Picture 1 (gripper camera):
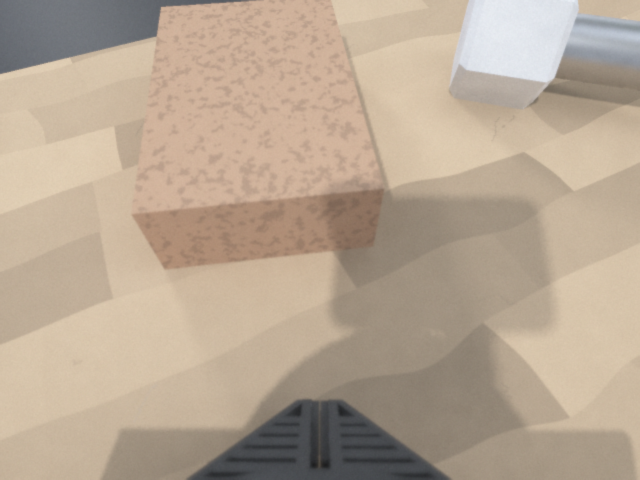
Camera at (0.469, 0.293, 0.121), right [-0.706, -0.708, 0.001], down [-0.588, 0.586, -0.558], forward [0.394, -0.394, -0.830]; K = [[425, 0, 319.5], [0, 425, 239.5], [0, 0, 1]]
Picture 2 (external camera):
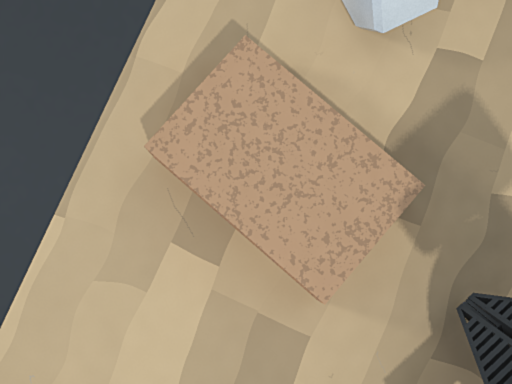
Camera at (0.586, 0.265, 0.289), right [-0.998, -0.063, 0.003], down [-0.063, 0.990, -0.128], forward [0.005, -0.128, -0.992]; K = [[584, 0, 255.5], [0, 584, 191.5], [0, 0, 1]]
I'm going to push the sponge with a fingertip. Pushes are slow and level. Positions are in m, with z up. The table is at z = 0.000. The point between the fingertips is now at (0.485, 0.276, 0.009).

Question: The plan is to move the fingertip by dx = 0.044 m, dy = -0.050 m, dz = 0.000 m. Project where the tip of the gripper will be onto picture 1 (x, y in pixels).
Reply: (332, 204)

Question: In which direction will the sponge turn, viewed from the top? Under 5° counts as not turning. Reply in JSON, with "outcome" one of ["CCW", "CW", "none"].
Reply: {"outcome": "CCW"}
